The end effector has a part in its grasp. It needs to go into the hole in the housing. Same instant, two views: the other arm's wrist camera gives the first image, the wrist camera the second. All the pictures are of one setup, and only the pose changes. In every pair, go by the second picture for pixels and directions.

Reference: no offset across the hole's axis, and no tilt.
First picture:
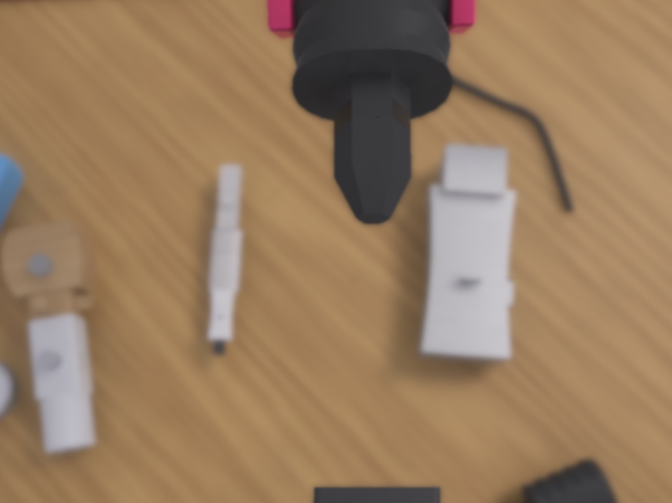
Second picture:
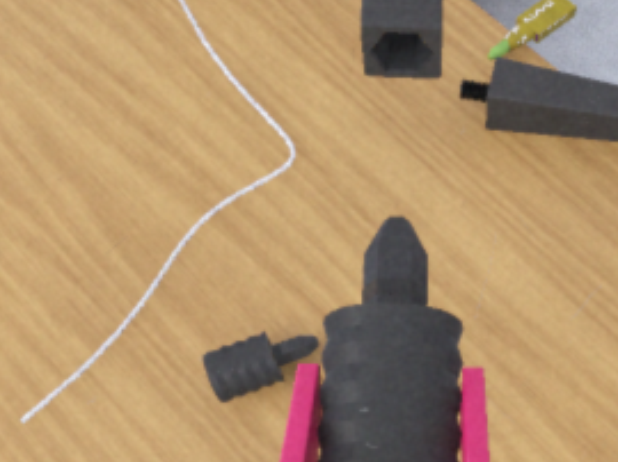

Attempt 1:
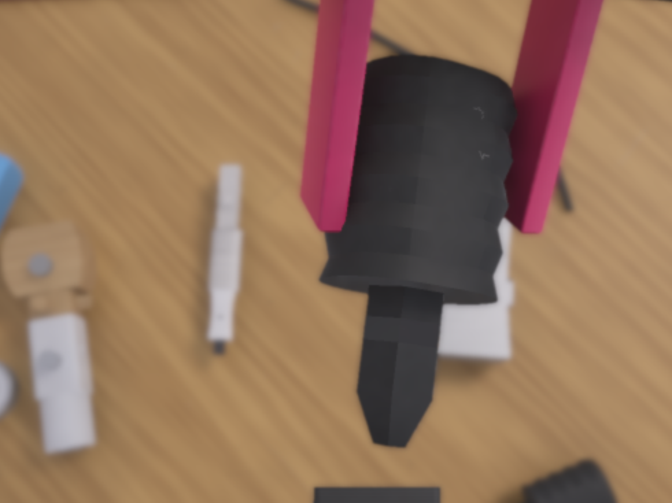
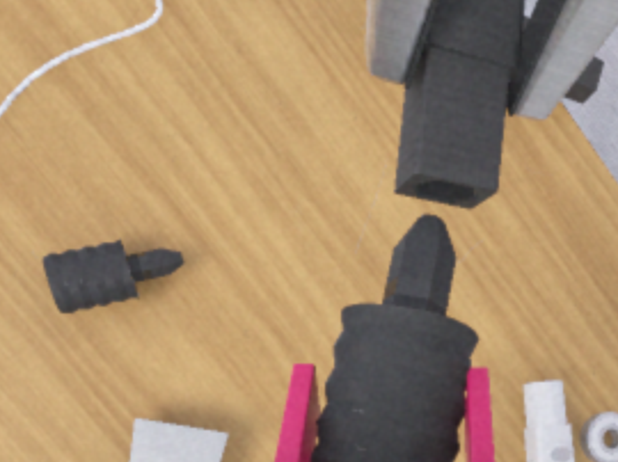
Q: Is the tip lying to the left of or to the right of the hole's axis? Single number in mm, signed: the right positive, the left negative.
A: -1.8
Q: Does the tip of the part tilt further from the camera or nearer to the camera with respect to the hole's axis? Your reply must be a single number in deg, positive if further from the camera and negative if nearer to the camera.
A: 10

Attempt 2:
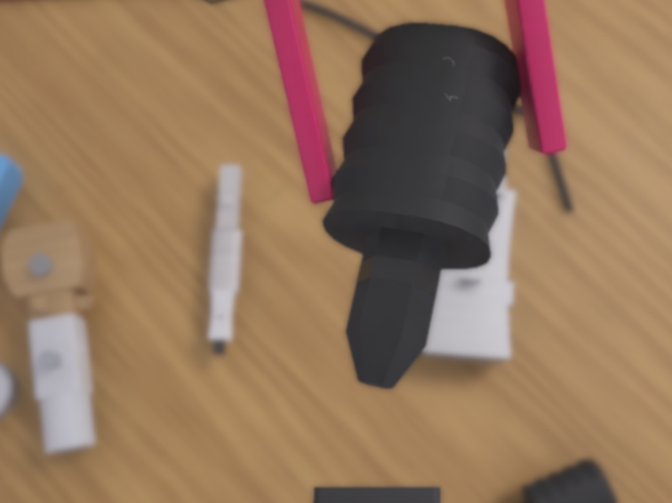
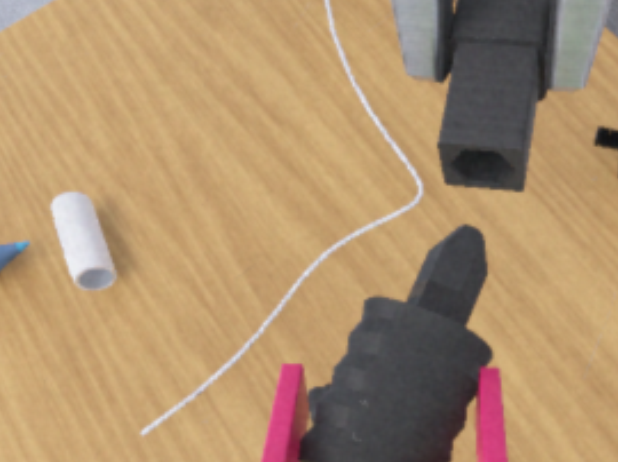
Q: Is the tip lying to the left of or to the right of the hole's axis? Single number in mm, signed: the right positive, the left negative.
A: 0.0
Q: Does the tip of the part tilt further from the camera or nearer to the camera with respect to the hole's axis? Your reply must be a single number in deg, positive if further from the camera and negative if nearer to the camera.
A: -2
